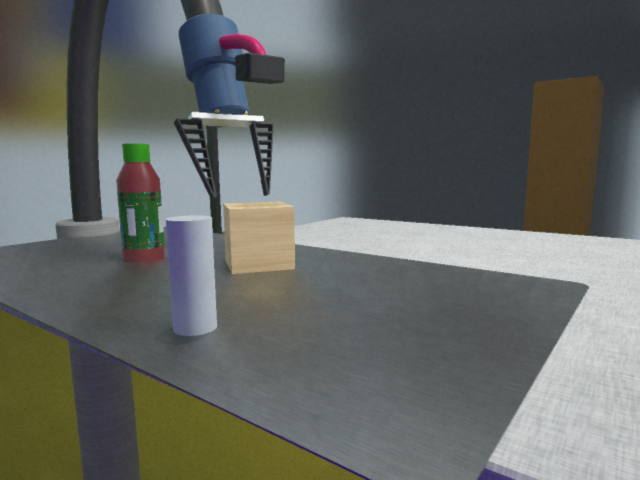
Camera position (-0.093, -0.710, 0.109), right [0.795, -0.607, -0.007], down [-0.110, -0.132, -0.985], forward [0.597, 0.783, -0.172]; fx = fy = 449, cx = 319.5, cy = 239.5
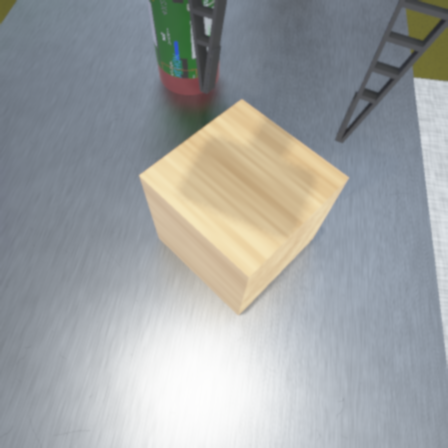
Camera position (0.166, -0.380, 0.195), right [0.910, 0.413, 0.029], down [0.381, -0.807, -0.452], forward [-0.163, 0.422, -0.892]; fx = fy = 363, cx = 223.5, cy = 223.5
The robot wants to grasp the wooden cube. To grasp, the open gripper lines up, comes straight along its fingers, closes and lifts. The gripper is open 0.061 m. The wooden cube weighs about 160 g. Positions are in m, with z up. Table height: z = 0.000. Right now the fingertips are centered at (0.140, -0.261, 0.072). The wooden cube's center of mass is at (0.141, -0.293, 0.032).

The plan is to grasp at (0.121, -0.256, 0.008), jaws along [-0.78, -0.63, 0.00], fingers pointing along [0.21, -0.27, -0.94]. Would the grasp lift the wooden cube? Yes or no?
No
